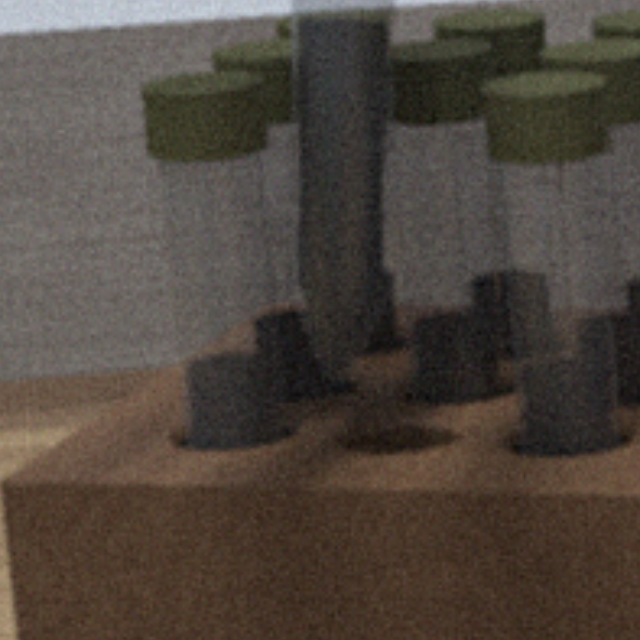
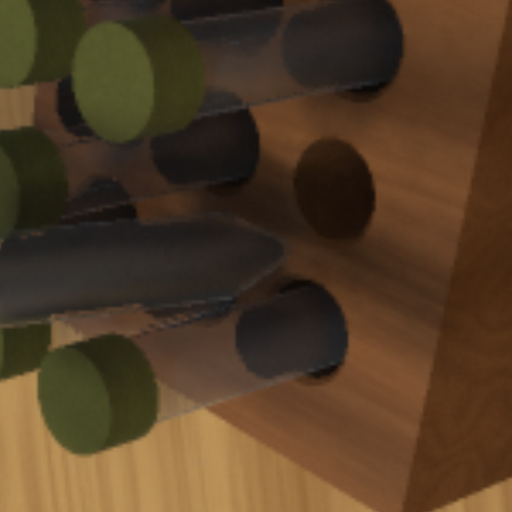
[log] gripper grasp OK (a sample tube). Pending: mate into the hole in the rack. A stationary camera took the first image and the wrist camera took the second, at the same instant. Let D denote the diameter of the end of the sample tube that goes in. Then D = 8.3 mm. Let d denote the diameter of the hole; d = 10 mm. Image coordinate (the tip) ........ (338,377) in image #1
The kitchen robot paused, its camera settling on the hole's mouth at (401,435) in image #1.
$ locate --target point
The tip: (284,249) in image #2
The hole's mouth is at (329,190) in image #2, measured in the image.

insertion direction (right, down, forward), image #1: [0.03, 0.96, 0.26]
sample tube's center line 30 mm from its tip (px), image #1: (343,21)
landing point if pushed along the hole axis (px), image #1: (343,434)
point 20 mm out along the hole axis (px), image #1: (381,204)
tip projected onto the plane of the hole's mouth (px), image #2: (319,239)
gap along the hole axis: 4.9 mm
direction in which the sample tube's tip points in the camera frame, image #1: [-0.04, 0.99, 0.13]
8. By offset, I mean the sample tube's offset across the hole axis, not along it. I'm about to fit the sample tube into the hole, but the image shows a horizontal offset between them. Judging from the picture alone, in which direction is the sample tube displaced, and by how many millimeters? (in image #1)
Left, 4.7 mm.
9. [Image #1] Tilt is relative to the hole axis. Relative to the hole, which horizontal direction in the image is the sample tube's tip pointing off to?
Left
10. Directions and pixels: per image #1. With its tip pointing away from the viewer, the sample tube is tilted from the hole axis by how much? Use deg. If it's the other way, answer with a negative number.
-7
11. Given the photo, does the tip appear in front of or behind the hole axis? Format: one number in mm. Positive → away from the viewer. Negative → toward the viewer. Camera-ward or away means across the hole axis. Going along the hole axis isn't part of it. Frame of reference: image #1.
2.0
